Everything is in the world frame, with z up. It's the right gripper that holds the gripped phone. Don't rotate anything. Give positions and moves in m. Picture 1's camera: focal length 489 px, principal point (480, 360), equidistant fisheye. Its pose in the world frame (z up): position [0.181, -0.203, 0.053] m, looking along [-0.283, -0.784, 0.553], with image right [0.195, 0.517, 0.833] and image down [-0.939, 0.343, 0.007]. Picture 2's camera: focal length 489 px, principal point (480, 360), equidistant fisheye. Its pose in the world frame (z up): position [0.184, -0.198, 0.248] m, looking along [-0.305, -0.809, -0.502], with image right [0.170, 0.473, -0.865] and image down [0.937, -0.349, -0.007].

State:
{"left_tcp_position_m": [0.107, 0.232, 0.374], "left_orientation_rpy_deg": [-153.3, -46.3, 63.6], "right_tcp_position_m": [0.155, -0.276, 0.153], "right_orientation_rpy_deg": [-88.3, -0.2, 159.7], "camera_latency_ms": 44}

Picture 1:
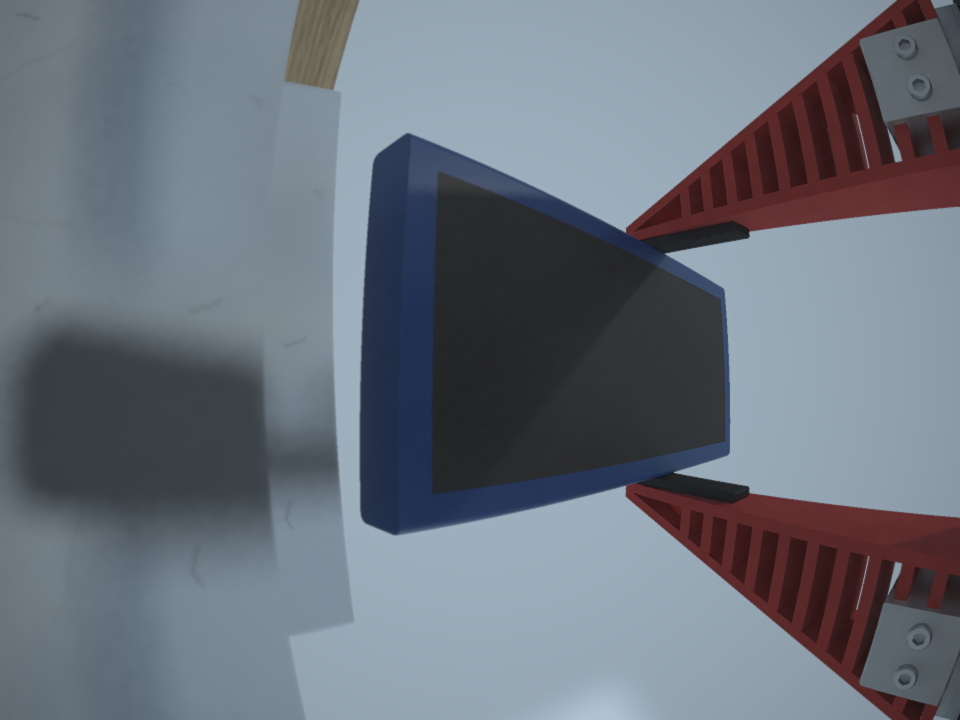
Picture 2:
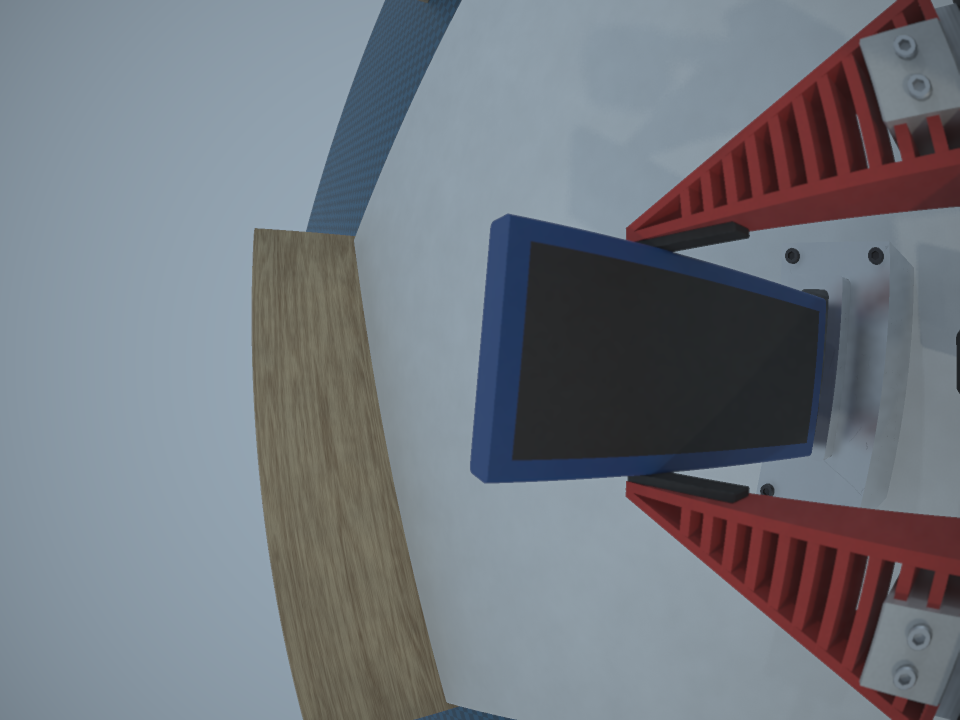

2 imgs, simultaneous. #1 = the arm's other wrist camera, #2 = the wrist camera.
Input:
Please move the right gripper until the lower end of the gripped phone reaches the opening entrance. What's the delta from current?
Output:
[-0.005, -0.002, -0.009]
